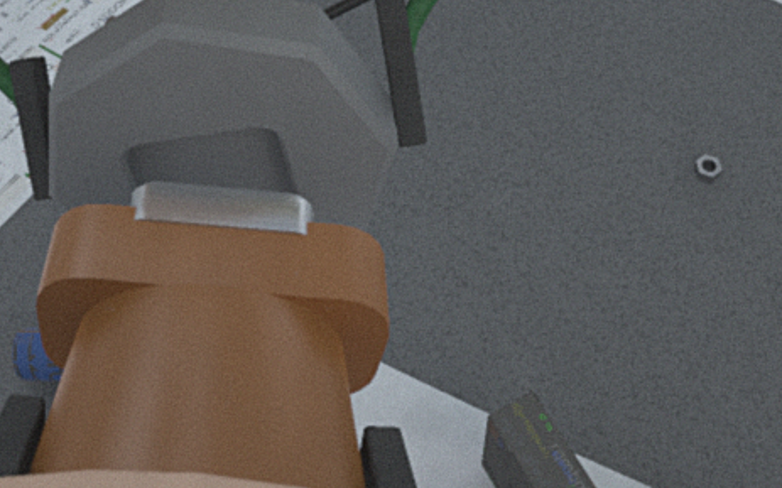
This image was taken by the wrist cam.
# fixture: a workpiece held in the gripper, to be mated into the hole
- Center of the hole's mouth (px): (216, 195)
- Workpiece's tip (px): (219, 244)
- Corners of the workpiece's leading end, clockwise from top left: (137, 179), (310, 194), (290, 300), (138, 287)
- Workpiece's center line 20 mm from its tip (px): (211, 333)
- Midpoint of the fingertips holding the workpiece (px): (202, 436)
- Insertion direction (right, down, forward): [0.05, -0.67, 0.75]
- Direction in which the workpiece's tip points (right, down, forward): [0.05, -0.67, 0.75]
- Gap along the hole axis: 22.9 mm
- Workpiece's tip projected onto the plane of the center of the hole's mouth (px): (226, 159)
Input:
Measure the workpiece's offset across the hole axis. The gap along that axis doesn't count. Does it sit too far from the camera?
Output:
No.
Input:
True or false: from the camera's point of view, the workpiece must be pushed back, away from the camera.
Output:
True
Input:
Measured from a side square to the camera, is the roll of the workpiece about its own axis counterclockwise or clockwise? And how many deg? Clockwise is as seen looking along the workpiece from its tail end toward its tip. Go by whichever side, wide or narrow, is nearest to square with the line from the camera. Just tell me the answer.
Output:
0.0 degrees
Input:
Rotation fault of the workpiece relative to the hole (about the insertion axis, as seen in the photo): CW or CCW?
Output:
CW
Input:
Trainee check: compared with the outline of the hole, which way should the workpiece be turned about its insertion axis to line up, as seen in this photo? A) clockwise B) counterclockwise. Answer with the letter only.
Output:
B
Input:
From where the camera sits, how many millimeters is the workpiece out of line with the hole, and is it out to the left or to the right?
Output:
1.4 mm, to the right
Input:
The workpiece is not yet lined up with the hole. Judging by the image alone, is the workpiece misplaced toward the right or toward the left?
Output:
Toward the right
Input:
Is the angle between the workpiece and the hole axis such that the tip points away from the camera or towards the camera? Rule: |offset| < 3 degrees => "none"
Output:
none
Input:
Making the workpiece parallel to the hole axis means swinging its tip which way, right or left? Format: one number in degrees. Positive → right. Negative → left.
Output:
0.0
